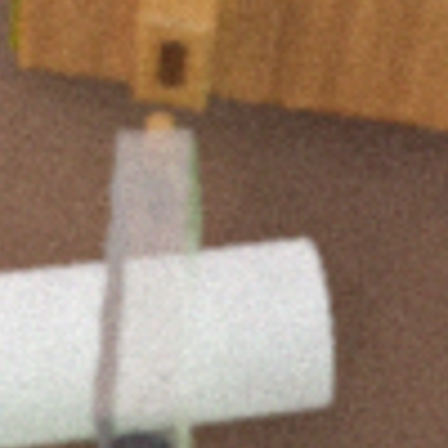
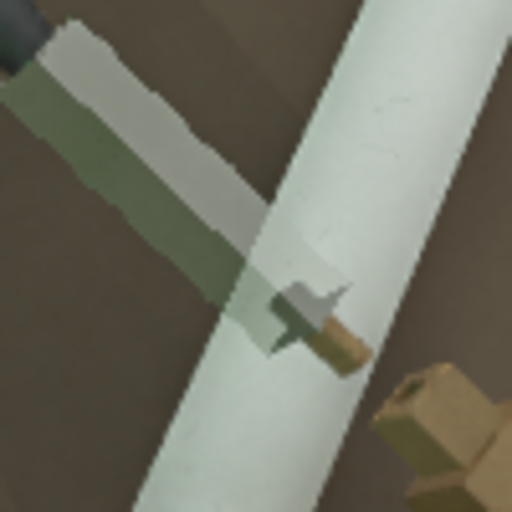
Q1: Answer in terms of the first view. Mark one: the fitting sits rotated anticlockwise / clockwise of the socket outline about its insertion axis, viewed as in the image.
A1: anticlockwise
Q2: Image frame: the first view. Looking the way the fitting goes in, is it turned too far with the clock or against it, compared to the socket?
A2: Against it
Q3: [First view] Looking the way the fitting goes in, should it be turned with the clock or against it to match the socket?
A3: With it
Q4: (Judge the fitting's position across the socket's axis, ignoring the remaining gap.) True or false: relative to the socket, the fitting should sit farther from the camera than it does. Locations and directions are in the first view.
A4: False
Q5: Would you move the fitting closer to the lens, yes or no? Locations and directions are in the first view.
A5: Yes
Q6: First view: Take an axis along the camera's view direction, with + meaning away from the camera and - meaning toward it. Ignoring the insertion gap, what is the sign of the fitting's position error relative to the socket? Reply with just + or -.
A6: +
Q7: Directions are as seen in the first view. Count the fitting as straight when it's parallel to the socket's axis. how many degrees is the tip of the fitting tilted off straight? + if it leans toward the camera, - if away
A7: -2°
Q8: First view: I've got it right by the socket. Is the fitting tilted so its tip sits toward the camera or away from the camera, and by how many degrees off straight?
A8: Tip away from the camera, 2°
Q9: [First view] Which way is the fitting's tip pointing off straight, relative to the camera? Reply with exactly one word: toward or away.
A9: away
